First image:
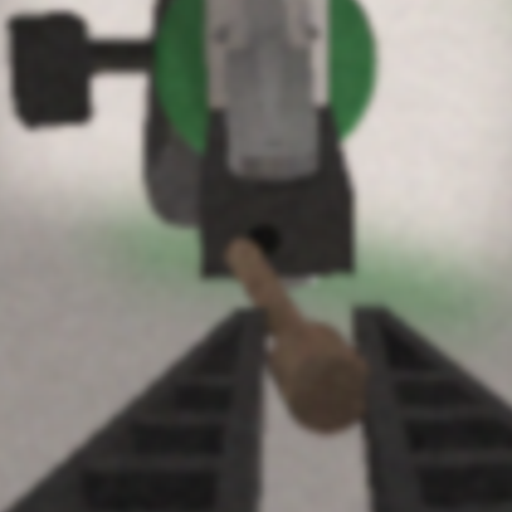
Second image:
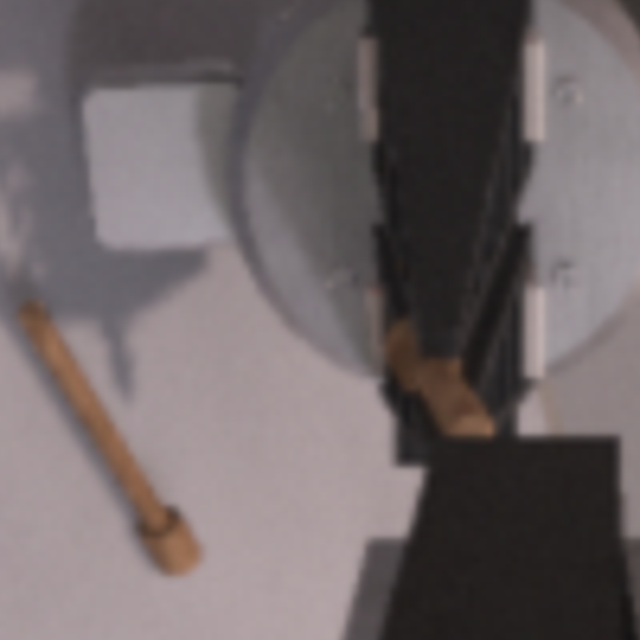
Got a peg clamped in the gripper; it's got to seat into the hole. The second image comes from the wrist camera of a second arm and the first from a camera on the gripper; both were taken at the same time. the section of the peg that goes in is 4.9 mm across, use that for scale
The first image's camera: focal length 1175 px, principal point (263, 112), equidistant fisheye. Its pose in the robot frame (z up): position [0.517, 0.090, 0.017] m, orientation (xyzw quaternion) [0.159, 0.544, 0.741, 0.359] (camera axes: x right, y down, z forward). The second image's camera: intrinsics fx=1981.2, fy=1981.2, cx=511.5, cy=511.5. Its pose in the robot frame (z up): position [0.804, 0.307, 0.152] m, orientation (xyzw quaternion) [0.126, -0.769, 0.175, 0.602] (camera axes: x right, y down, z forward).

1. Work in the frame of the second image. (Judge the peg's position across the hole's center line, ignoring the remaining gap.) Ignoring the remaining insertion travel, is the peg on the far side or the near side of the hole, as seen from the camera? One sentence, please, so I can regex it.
It is on the near side.

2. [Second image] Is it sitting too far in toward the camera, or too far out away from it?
Too far in toward the camera

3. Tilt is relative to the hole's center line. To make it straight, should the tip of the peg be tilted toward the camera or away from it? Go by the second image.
The tip should be tilted 10° away from the camera.

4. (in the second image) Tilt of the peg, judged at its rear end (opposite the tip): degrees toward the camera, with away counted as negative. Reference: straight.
-10°

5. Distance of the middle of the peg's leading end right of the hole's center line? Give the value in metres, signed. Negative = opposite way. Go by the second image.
-0.008

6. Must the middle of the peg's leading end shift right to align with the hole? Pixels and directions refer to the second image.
Yes

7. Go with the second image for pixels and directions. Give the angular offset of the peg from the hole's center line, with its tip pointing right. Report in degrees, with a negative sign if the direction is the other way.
8

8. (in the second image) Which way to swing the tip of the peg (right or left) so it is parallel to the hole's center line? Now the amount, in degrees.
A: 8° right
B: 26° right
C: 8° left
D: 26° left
C
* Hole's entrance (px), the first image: (263, 240)
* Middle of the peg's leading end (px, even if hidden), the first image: (241, 254)
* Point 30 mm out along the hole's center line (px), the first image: (265, 308)
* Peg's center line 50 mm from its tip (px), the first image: (294, 338)
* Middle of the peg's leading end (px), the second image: (470, 431)
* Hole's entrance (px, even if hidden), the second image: (536, 556)
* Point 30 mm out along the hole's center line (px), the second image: (546, 454)
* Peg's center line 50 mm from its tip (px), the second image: (430, 368)
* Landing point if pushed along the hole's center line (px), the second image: (450, 519)
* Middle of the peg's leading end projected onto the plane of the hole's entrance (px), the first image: (242, 200)

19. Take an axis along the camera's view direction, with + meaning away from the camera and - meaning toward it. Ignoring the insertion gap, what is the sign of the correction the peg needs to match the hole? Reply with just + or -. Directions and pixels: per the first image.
+

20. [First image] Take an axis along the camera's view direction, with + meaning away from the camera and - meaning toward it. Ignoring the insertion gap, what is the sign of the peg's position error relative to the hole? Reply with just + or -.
-
